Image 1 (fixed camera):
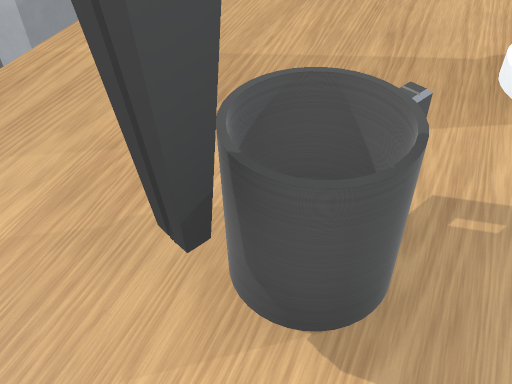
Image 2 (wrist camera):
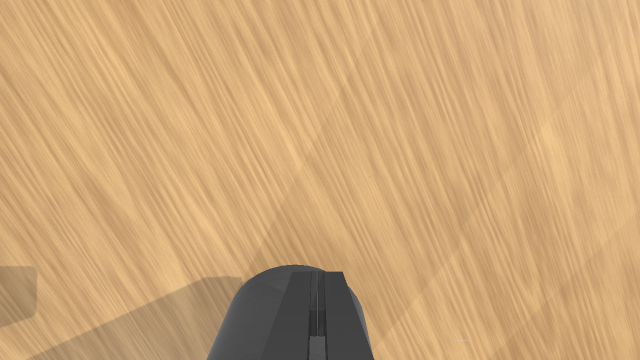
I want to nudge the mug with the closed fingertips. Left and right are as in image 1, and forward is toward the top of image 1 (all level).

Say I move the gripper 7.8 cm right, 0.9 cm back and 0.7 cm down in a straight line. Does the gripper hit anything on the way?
Yes
